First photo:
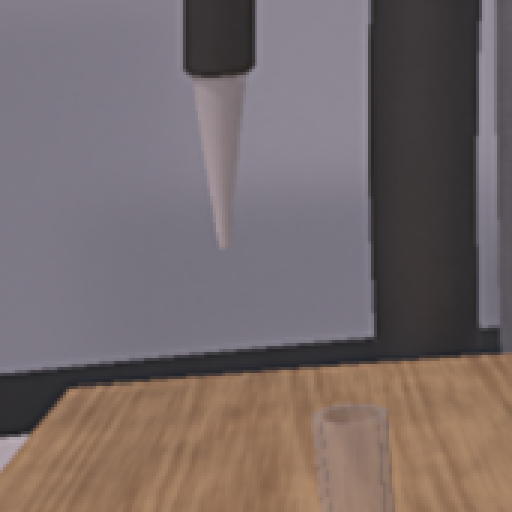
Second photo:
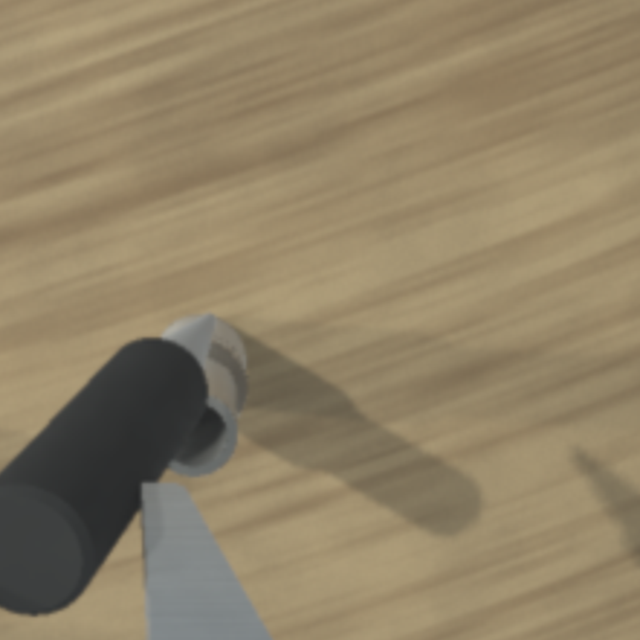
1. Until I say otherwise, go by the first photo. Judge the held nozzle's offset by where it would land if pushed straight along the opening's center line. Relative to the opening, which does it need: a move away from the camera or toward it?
toward
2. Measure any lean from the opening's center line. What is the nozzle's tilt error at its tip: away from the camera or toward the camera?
The tip is off by 12° away from the camera.
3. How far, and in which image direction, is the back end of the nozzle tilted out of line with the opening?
2° to the right
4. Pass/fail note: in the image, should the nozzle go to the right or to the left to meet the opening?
To the right
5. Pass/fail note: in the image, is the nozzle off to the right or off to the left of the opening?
Off to the left
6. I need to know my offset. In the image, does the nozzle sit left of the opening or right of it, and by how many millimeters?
Left of it, 24.3 mm
